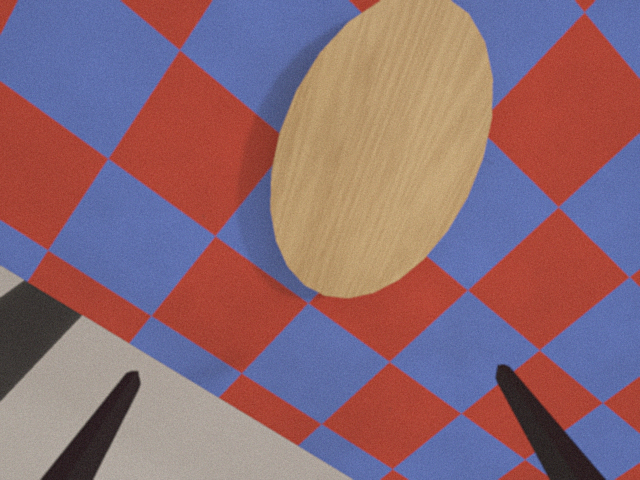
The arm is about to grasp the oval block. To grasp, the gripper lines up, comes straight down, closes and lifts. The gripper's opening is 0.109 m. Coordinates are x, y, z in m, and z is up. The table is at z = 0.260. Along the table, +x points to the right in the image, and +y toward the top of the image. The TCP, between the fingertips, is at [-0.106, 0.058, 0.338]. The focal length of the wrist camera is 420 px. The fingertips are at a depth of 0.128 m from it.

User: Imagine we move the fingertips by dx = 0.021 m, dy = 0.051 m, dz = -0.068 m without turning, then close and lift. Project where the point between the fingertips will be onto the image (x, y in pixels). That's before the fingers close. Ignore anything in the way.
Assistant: [367, 163]

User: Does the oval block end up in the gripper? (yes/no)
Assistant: yes
